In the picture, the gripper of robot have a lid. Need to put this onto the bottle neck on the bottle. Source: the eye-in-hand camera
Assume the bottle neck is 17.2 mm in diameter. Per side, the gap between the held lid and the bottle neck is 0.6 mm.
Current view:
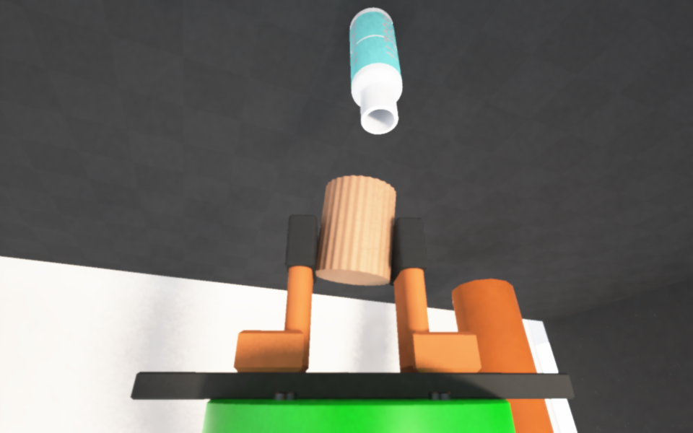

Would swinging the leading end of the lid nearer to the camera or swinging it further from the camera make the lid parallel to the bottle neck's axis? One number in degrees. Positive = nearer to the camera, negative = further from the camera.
-11
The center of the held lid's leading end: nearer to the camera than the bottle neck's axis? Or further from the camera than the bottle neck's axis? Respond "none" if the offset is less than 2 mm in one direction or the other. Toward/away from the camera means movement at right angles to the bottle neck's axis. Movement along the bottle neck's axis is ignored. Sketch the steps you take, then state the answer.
Leading end at (360, 192), bottle neck at (379, 120)
Gap along the axis ≈ 51.5 mm
Pushed straight on, it lands at (356, 94)
Its miss has a component of 28.0 px nearer to the camera
Scale that way ≈ 1.78 px/mm
Offset = 28.0 / 1.78 = 15.7 mm
=> nearer
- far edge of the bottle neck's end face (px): (380, 134)
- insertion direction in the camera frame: [-0.01, -0.85, 0.53]
